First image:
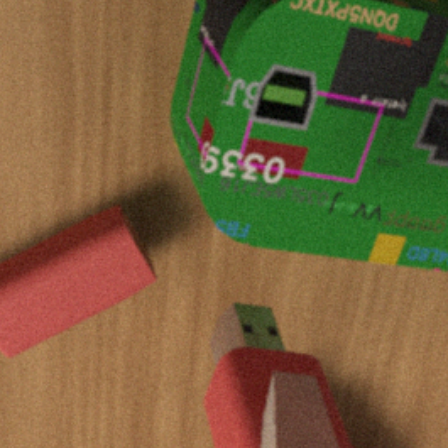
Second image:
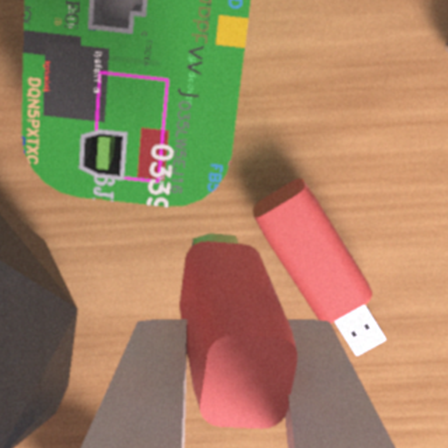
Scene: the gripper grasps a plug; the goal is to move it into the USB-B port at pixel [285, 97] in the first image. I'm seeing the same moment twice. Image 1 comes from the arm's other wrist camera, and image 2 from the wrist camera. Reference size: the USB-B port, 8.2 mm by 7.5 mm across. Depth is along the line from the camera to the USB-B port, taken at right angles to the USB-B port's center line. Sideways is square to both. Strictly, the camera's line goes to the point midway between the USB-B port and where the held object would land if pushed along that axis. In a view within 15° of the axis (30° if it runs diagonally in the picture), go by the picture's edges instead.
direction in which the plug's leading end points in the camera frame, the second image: [-0.11, -0.42, 0.90]
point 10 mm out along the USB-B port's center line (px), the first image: (304, 124)
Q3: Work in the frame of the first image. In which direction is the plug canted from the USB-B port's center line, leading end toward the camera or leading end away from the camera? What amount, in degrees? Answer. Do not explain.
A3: toward, 4 deg
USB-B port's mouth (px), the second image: (102, 154)
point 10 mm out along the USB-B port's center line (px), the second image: (96, 167)
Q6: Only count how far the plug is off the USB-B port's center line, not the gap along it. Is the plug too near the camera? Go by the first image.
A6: No
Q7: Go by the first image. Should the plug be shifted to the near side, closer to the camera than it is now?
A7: Yes
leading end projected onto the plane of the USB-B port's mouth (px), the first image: (199, 223)
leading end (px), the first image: (243, 323)
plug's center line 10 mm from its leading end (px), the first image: (258, 372)
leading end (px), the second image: (211, 254)
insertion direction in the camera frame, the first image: [-0.24, -0.62, 0.74]
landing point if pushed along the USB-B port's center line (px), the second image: (211, 204)
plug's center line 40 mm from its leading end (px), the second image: (244, 369)
